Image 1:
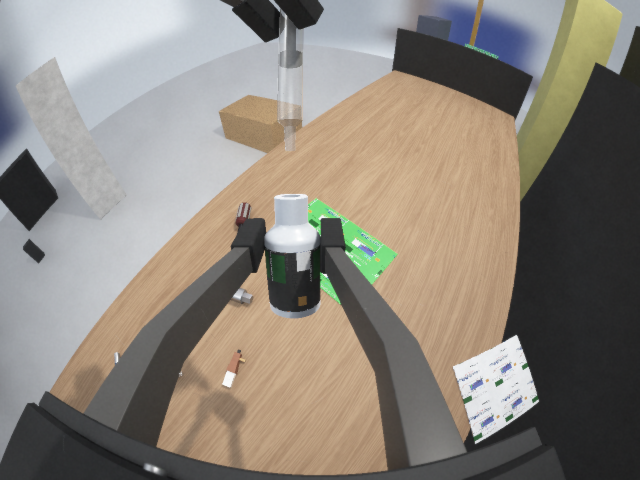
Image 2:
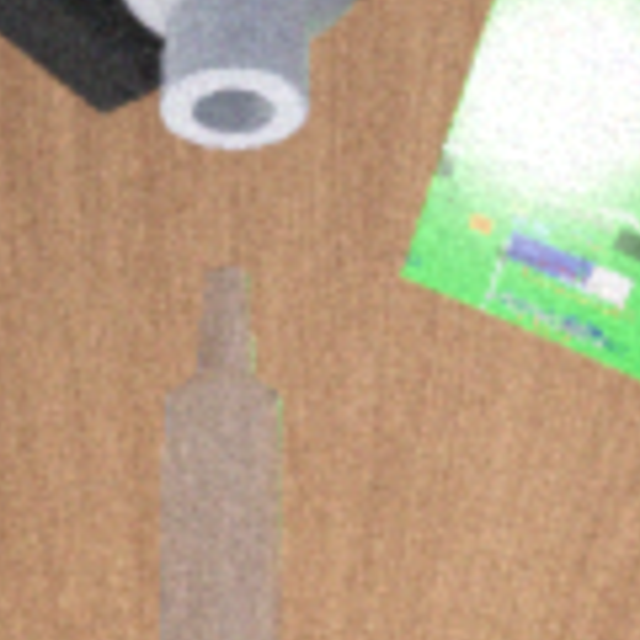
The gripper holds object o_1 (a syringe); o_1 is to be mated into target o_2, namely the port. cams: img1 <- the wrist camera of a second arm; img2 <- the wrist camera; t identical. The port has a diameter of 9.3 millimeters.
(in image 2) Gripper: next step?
It's lined up and straight, so push it straight in.
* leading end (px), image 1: (290, 151)
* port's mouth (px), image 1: (291, 196)
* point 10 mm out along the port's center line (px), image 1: (290, 175)
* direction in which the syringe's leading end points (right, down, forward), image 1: [0.00, 0.95, 0.31]
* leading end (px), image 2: (227, 276)
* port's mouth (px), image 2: (233, 112)
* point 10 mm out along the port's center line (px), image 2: (230, 185)
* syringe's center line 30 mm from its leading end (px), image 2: (221, 545)
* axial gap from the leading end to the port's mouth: 21.5 mm
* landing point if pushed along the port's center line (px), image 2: (233, 112)
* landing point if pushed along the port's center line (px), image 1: (291, 196)
